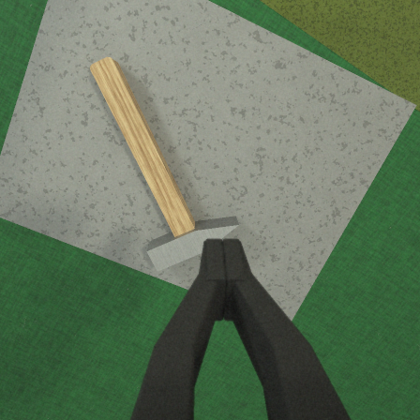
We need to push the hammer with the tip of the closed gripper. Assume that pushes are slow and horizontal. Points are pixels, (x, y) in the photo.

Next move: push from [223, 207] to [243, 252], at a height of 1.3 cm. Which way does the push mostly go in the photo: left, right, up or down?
down

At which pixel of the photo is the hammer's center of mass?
[182, 232]

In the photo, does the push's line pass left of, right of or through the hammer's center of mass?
Right of it

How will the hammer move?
It slides, and turns clockwise by about 40° (seen from above).
